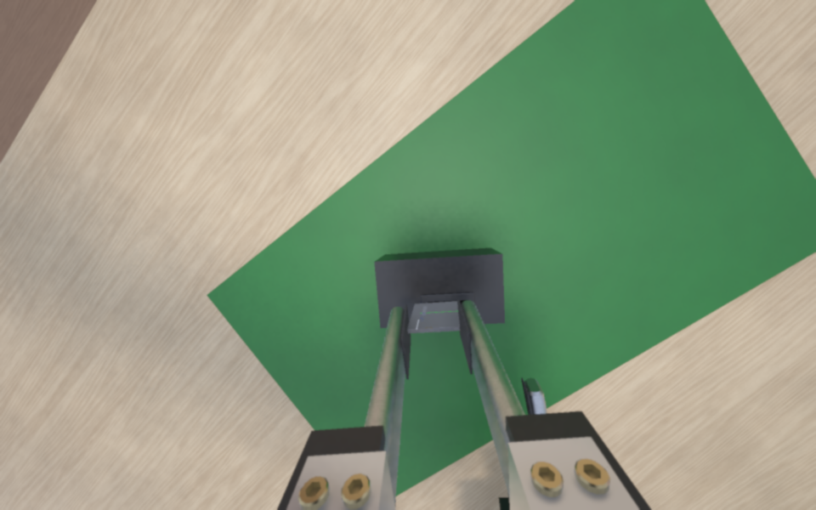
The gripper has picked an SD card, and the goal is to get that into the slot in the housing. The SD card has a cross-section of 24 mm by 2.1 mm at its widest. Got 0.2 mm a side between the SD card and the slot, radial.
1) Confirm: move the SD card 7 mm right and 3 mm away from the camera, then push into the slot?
No. Tilt the SD card's tail end 2.1 degrees right and 3.8 degrees towards the camera, pivoting on its leading end. Then make that move, and slide it straight in.
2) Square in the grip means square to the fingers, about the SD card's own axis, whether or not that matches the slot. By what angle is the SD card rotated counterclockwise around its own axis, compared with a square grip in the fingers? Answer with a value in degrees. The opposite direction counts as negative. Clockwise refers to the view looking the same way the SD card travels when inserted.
0.3
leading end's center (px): (435, 304)
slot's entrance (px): (447, 302)
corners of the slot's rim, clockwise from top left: (427, 301), (467, 299), (468, 303), (427, 305)
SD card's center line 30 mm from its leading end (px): (433, 328)
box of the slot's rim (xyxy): [427, 299, 468, 305]
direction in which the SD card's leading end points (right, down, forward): [0.11, -0.19, 0.98]
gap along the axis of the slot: 11 mm
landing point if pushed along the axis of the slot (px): (435, 298)
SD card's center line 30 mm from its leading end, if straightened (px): (435, 324)
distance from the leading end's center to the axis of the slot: 7 mm
